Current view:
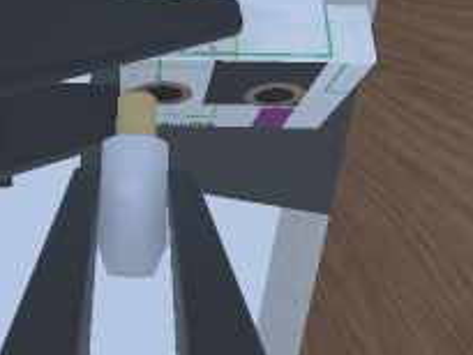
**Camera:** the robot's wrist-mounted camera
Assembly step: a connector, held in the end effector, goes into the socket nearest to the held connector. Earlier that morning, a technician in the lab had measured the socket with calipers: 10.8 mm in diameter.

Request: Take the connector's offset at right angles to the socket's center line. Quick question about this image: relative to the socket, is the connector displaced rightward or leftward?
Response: It's displaced leftward.
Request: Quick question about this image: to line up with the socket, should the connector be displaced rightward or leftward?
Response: It should be displaced rightward.
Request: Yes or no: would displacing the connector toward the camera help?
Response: No
